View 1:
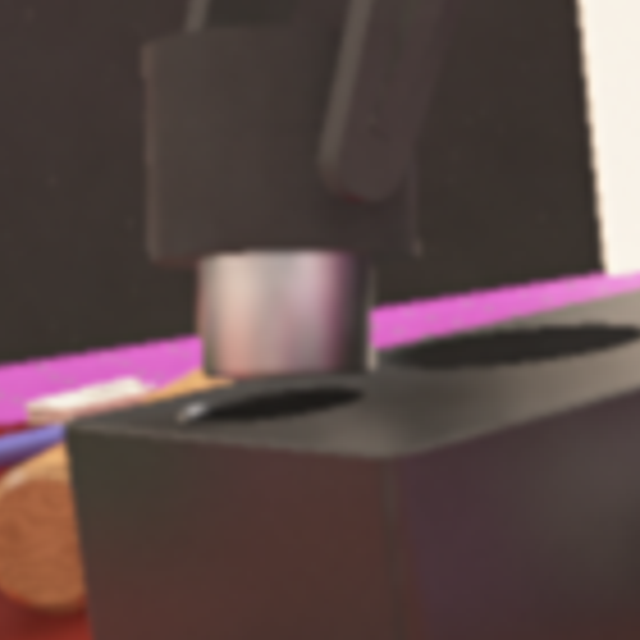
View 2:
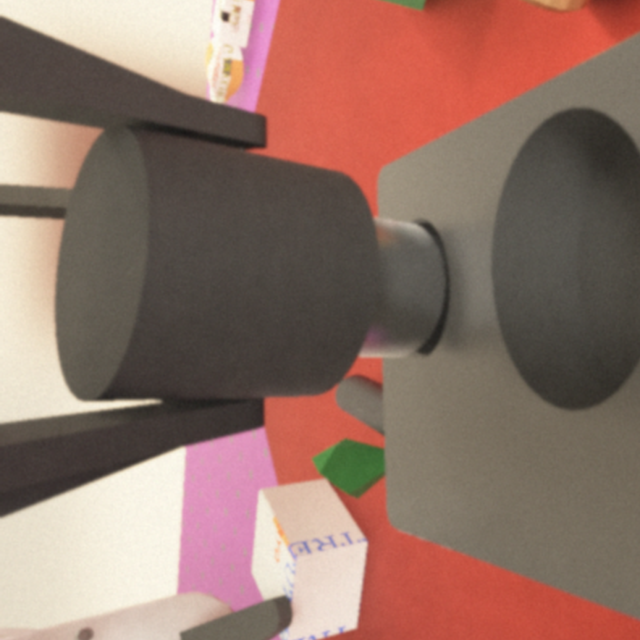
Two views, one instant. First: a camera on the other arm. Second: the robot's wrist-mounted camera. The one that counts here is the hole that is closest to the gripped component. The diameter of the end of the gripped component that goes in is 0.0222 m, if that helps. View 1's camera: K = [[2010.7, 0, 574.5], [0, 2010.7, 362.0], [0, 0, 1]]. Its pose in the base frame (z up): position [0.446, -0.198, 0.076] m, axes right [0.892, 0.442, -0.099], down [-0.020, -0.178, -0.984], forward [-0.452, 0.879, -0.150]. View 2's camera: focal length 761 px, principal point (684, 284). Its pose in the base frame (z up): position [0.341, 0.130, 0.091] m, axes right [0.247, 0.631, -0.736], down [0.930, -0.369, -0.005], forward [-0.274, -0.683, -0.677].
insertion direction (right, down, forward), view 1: [0.10, 0.98, 0.15]

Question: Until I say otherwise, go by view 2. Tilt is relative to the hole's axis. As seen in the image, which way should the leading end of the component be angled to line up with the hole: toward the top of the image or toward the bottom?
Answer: top

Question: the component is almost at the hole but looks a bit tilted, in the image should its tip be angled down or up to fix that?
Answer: its tip should be angled up.
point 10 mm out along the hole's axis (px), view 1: (262, 328)
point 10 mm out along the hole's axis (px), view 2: (358, 288)
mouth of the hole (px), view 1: (272, 404)
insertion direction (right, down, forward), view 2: [0.74, 0.00, 0.68]
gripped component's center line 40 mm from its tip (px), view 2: (120, 263)
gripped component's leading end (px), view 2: (406, 290)

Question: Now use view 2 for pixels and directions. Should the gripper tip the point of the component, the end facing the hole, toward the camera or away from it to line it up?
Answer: Toward the camera
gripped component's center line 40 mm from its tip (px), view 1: (279, 68)
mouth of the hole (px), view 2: (418, 288)

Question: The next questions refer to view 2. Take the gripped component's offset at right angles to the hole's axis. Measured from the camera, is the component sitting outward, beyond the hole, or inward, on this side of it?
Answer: Inward
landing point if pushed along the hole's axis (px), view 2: (425, 290)
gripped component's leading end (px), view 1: (288, 377)
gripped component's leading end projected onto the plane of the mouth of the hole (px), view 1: (291, 401)
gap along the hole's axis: 3.2 mm
